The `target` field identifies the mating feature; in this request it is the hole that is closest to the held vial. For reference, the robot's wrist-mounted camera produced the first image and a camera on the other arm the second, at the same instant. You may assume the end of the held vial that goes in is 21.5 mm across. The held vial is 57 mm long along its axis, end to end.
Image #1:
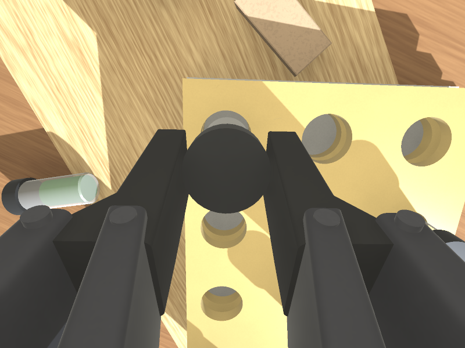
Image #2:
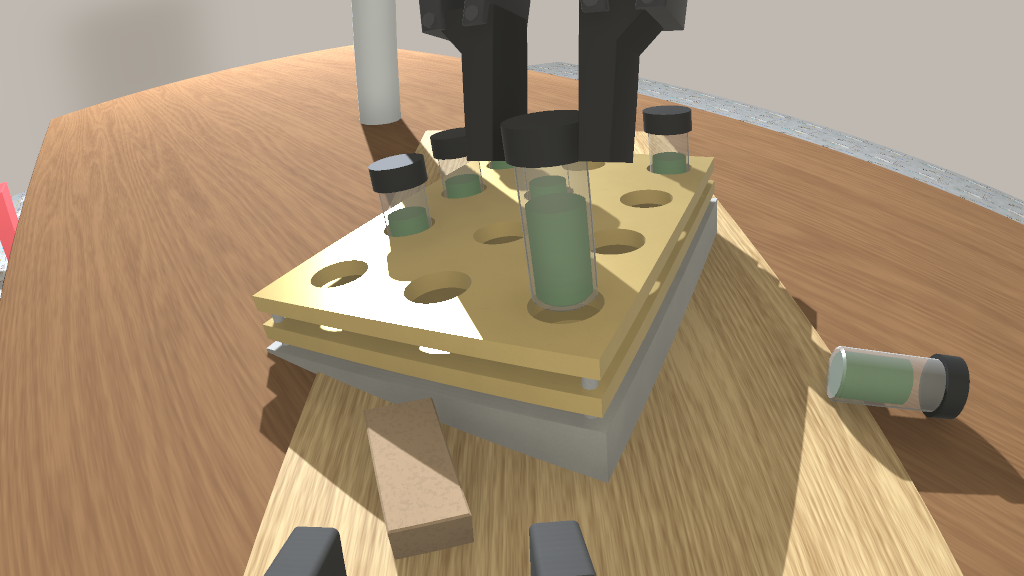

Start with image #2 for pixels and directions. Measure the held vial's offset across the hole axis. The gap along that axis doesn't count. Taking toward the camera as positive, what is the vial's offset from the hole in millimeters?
-1.2 mm
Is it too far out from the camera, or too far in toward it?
Too far out from the camera, 1.2 mm.
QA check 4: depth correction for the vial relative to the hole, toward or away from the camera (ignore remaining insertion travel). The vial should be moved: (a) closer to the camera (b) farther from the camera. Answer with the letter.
a
